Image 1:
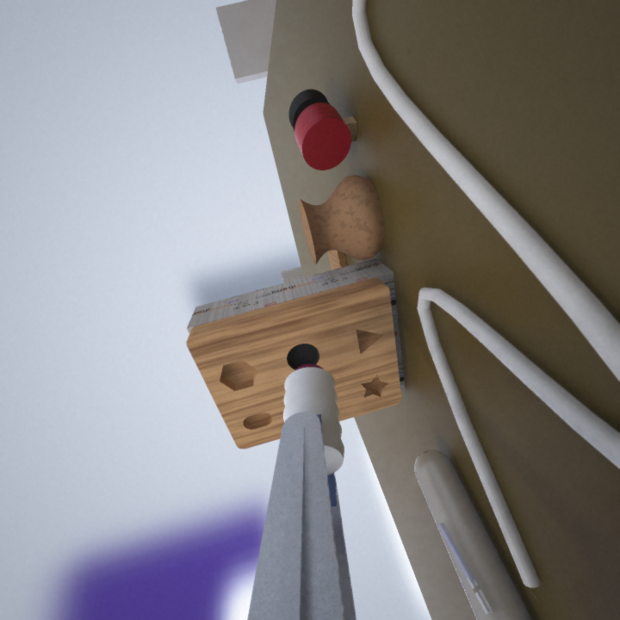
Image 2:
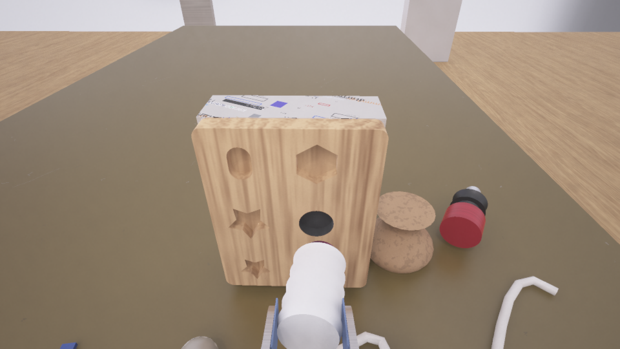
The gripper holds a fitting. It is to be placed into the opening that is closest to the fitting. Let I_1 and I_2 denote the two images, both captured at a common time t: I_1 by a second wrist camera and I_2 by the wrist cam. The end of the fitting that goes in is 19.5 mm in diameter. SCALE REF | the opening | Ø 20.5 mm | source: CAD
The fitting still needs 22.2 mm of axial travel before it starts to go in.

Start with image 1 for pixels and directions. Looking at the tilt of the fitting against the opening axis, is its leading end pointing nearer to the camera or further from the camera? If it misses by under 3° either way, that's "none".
Nearer

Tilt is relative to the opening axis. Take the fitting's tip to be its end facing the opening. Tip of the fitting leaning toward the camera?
Yes

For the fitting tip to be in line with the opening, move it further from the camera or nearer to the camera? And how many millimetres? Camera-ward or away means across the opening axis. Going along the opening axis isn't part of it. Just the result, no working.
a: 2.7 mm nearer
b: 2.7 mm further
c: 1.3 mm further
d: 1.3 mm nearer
b

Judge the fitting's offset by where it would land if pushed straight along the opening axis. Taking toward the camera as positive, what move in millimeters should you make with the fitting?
-2.7 mm

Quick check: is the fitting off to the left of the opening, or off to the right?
It's off to the right.

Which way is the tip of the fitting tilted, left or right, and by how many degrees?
Right, 8 degrees

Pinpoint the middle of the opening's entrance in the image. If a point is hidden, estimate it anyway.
(303, 357)

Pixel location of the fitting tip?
(309, 376)

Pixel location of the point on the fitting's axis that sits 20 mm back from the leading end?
(310, 405)

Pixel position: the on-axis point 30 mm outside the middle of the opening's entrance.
(311, 389)

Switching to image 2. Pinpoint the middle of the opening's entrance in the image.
(316, 224)

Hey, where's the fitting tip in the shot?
(320, 254)

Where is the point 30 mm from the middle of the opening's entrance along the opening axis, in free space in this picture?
(315, 265)

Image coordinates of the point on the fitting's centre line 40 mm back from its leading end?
(310, 317)

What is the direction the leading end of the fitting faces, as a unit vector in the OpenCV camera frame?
[0.13, -0.44, 0.89]

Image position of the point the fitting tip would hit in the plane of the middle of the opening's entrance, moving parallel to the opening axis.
(320, 225)

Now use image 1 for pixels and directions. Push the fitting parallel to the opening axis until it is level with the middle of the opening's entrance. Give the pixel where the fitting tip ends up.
(304, 353)

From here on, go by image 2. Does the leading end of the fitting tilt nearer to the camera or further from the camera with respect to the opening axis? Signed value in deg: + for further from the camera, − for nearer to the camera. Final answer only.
9

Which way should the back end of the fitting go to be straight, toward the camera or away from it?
Away from the camera, by 9°.
